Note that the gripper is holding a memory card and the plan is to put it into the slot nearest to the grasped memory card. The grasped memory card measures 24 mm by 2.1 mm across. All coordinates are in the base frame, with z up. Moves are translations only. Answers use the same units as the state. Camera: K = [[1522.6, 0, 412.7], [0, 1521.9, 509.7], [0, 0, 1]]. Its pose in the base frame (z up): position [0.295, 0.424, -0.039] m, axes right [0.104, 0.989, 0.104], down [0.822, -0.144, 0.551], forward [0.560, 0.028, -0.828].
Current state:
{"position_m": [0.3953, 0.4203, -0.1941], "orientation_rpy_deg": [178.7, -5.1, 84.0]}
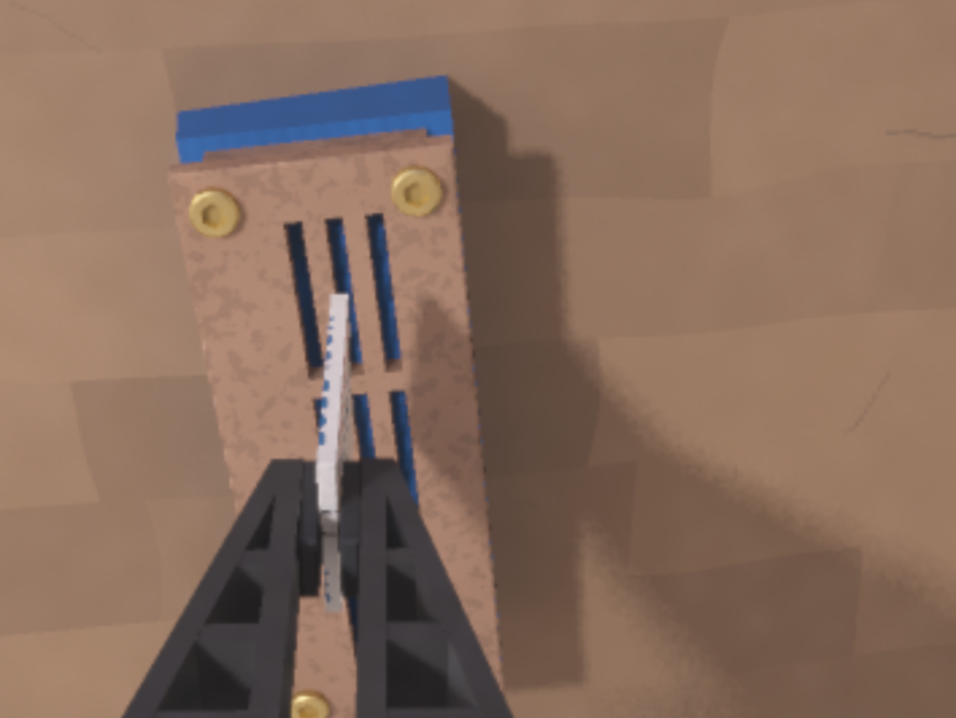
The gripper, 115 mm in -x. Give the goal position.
[0.2803, 0.4203, -0.1941]

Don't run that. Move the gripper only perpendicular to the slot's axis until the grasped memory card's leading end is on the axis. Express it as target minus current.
[-0.0017, 0.0002, 0.0000]
